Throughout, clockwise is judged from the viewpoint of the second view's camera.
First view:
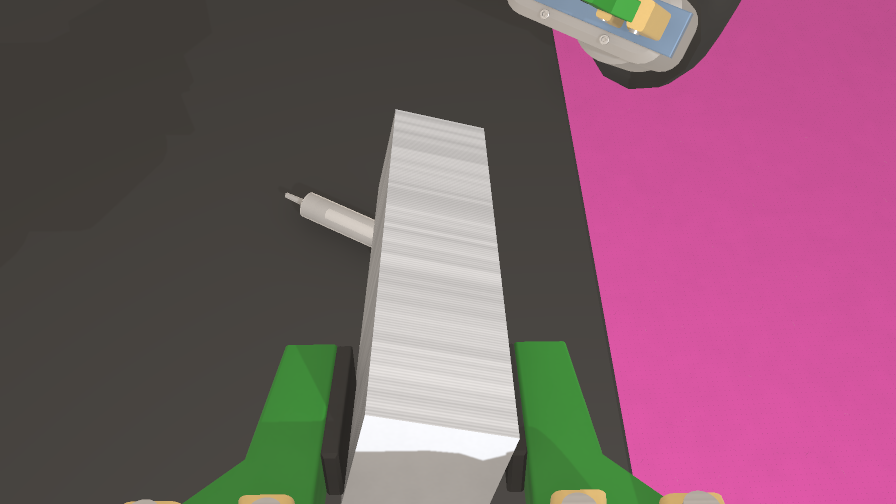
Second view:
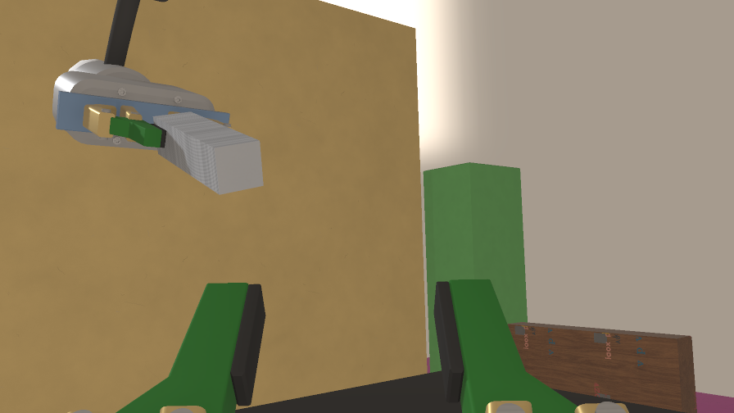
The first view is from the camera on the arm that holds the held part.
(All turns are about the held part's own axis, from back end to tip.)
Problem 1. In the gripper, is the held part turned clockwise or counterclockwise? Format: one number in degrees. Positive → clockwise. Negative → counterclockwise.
-14.1
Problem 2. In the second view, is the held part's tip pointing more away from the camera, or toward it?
toward
